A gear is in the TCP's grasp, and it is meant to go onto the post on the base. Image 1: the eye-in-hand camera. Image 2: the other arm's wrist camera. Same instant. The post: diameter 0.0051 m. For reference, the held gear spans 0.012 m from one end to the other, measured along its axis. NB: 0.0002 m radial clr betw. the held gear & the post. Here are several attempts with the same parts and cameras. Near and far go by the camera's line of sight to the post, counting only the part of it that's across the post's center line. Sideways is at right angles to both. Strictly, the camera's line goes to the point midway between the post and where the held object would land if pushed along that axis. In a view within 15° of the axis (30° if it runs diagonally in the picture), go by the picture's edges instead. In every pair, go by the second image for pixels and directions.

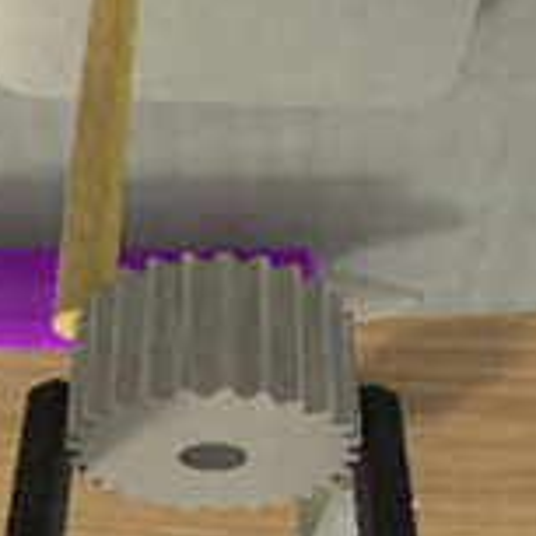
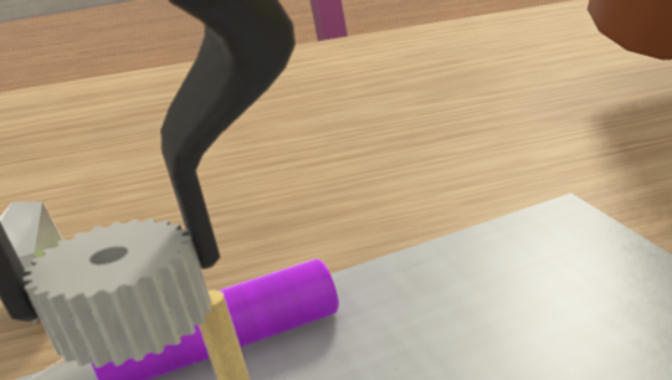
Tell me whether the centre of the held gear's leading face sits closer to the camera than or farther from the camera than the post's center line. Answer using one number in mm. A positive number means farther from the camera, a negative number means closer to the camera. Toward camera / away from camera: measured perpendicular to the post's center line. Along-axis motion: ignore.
0
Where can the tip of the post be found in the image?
(207, 298)
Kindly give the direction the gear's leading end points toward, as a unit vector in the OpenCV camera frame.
[0.07, 0.83, 0.55]

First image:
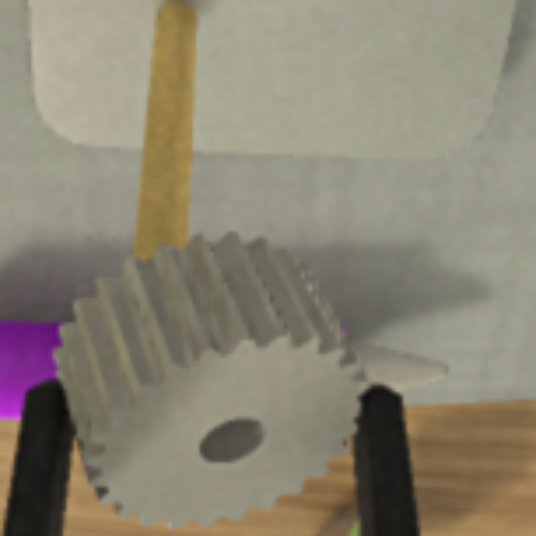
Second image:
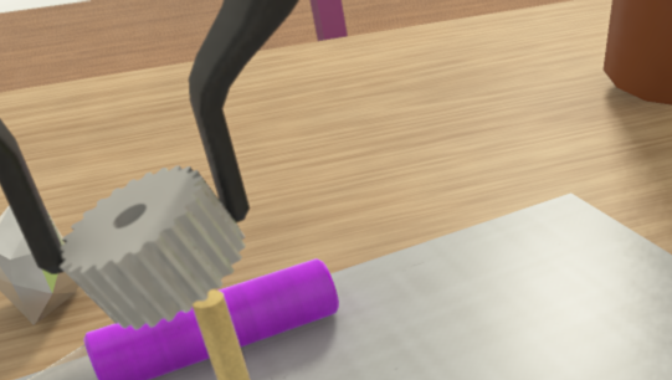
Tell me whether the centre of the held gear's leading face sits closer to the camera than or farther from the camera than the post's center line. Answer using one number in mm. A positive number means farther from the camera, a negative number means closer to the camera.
-1
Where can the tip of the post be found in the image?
(207, 298)
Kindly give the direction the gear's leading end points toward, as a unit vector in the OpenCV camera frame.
[0.32, 0.68, 0.65]

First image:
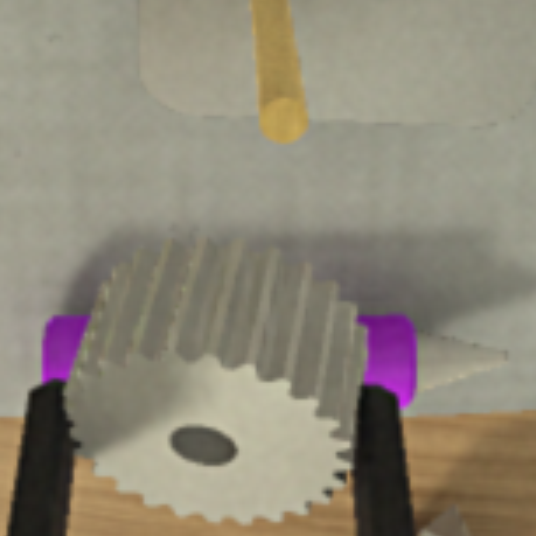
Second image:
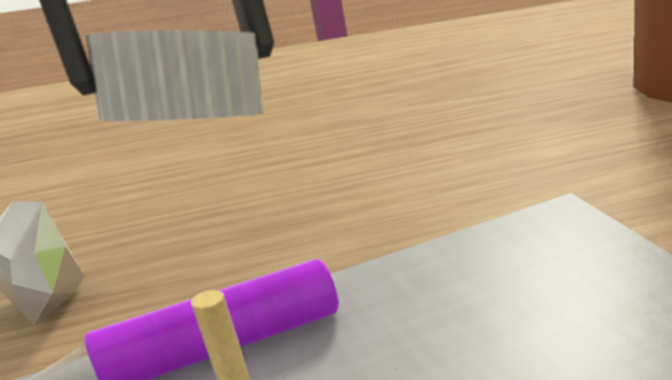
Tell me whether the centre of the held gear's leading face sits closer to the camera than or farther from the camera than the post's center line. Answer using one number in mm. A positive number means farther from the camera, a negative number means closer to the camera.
8
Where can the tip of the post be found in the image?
(207, 298)
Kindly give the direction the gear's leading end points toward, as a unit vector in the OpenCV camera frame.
[0.03, 0.96, 0.27]
